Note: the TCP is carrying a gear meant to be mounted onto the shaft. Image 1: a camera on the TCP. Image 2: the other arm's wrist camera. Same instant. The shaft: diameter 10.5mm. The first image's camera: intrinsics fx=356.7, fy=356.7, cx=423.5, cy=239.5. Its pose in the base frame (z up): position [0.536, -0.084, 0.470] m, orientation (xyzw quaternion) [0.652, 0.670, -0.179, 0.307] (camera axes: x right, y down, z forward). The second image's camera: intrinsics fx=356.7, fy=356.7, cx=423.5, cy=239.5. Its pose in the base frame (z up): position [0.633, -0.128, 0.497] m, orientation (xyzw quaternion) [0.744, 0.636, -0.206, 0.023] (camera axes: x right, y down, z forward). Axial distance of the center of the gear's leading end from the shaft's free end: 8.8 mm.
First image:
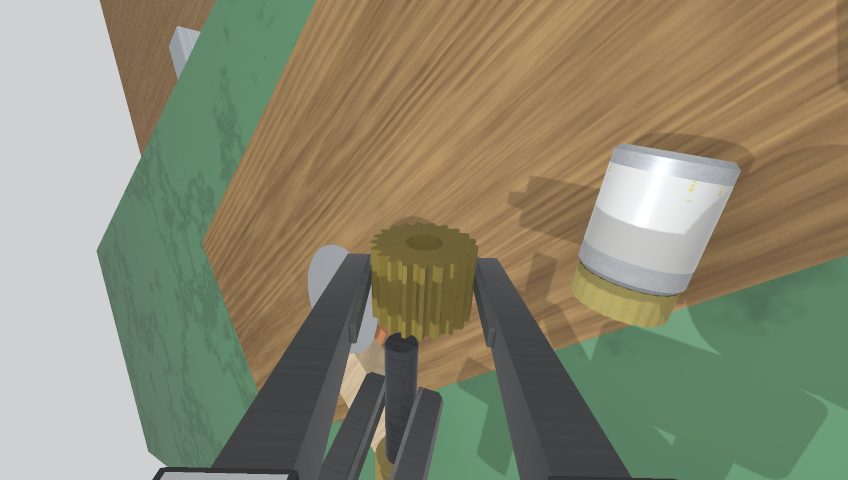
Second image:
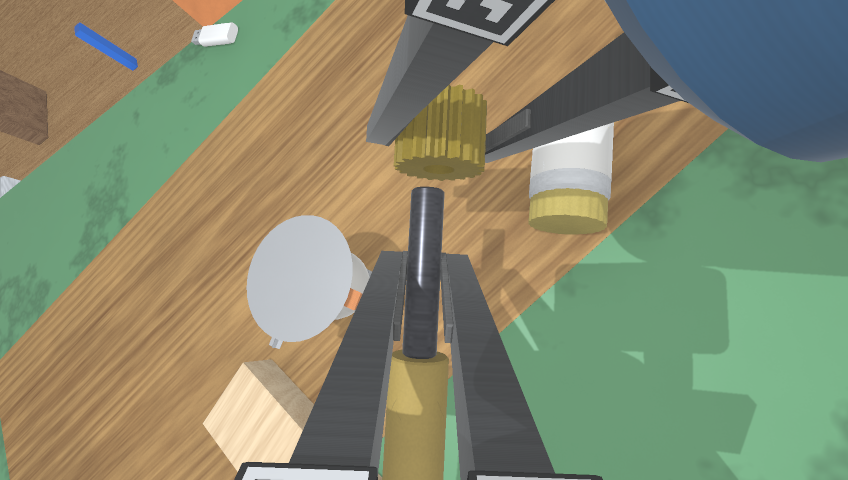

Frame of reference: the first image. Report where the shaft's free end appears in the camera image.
(401, 341)

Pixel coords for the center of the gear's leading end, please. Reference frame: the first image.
(421, 307)

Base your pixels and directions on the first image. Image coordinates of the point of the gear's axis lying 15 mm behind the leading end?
(423, 265)

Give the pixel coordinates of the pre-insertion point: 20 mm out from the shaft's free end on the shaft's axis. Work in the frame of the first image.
(402, 286)

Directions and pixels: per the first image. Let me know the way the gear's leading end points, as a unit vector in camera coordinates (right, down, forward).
[-0.04, 0.91, 0.41]

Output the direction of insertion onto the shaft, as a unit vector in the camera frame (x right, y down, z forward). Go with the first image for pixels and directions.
[-0.04, 0.91, 0.41]

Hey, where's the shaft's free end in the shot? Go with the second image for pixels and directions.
(428, 189)

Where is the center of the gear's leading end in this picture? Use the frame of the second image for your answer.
(438, 169)

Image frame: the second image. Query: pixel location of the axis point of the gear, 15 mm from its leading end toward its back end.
(441, 126)

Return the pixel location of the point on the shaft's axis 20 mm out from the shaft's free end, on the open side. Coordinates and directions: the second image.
(431, 128)

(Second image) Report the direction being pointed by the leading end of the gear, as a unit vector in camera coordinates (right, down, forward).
[-0.05, 1.00, -0.08]

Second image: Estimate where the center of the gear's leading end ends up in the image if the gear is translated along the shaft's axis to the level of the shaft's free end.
(437, 195)

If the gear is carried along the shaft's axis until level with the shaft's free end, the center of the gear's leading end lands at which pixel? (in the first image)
(420, 330)

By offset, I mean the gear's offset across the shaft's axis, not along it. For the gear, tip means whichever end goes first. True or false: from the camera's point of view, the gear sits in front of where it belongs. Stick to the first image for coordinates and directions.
False

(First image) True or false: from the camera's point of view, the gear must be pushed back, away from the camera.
False

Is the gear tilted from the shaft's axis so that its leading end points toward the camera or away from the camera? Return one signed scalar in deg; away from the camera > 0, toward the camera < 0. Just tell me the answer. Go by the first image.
0

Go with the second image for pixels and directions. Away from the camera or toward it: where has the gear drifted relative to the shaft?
Away from it
